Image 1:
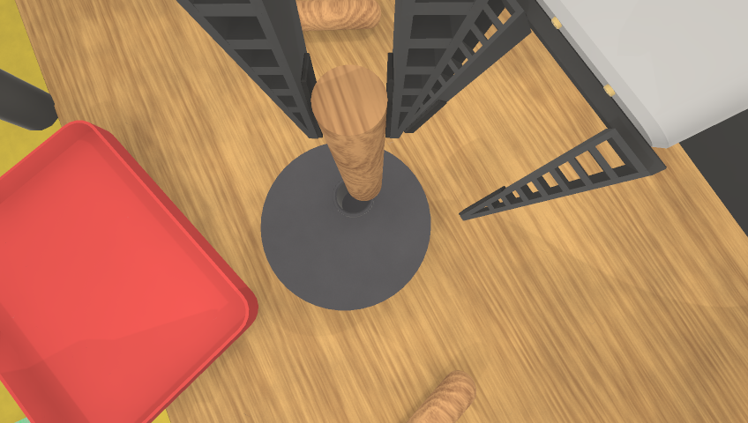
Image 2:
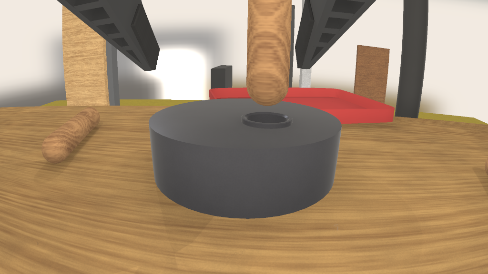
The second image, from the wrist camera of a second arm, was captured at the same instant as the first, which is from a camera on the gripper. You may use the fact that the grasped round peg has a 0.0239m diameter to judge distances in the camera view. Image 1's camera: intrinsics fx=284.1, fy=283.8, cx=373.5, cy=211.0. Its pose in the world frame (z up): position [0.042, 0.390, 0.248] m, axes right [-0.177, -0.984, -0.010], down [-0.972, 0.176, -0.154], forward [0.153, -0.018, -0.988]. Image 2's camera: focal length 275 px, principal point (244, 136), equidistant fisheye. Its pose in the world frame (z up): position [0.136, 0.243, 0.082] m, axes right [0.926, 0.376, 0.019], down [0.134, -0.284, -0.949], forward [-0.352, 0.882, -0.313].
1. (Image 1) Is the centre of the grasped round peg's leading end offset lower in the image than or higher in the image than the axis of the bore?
Higher
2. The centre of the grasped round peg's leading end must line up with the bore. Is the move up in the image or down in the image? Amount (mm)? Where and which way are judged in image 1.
Down, 4.1 mm
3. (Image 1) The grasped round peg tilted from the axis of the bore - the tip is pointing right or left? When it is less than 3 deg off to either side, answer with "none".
none
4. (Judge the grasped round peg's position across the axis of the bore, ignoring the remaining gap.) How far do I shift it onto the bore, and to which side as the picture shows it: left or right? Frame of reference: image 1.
8.8 mm to the left
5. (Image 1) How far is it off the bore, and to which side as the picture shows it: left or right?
8.8 mm to the right
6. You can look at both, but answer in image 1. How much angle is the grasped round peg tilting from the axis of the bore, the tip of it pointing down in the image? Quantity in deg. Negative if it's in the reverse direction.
0
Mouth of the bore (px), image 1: (353, 195)
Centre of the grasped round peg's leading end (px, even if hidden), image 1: (364, 187)
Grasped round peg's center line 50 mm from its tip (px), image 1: (360, 165)
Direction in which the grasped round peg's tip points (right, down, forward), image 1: [0.01, 0.15, 0.99]
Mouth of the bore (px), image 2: (266, 117)
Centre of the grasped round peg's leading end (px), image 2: (266, 105)
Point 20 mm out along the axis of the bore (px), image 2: (268, 84)
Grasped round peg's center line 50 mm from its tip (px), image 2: (269, 17)
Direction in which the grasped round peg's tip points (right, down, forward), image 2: [-0.02, 0.95, 0.31]
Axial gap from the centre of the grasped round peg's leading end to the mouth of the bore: 9.4 mm
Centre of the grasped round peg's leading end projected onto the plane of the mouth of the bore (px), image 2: (266, 121)
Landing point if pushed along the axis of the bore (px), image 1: (365, 190)
